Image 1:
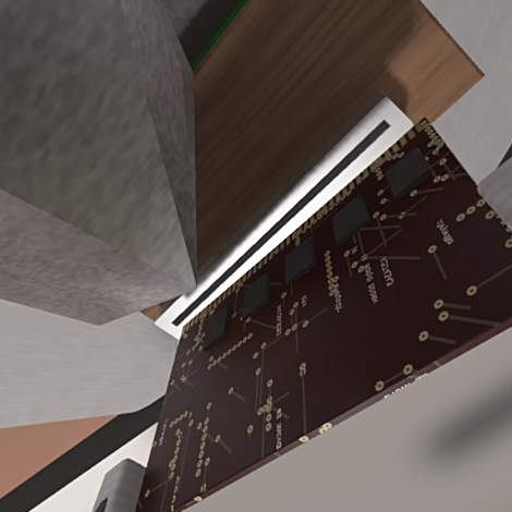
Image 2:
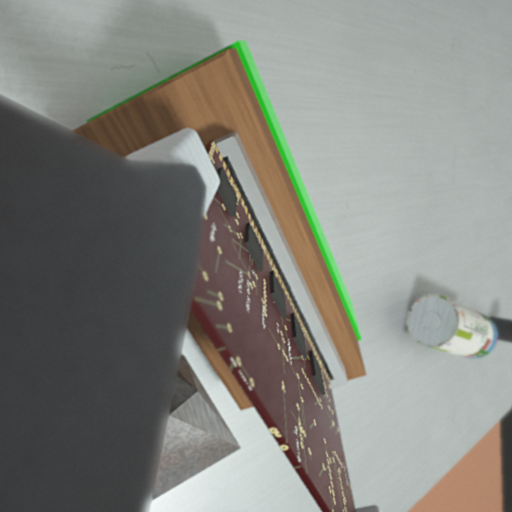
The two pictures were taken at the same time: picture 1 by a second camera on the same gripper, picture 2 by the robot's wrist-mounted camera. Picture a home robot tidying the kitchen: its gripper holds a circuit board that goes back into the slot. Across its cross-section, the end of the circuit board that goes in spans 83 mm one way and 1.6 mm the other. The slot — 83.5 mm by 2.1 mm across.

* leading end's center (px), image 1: (286, 240)
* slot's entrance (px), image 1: (265, 238)
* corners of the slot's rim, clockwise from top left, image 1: (174, 320), (379, 124), (385, 130), (179, 323)
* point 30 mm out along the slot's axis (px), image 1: (261, 310)
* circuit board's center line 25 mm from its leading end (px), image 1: (286, 310)
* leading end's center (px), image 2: (279, 280)
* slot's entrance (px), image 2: (285, 285)
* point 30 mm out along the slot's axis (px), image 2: (285, 350)
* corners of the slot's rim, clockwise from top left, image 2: (222, 164), (229, 161), (332, 376), (326, 378)
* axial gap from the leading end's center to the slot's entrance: 8.5 mm
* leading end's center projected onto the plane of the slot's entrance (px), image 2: (279, 265)
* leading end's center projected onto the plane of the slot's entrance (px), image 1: (285, 223)

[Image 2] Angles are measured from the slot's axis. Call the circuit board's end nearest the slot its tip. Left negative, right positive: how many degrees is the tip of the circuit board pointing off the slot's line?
-3°

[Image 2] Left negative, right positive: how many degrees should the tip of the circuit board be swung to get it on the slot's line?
3°

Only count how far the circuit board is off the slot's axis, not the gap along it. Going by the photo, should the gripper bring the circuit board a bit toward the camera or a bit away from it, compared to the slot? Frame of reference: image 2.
A bit away from the camera, 6.6 mm.

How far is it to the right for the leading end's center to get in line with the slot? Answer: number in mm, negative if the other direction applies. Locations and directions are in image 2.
1.8

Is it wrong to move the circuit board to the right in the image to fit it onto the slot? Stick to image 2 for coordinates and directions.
No

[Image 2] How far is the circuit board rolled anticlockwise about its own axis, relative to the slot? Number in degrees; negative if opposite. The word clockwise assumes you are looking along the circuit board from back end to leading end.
-1

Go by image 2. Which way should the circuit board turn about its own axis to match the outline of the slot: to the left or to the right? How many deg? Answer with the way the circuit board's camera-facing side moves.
1 degree left

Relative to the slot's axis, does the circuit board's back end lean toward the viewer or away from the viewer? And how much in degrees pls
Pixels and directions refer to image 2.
2 degrees away

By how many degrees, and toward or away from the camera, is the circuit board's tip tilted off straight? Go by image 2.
2 degrees, toward the camera.
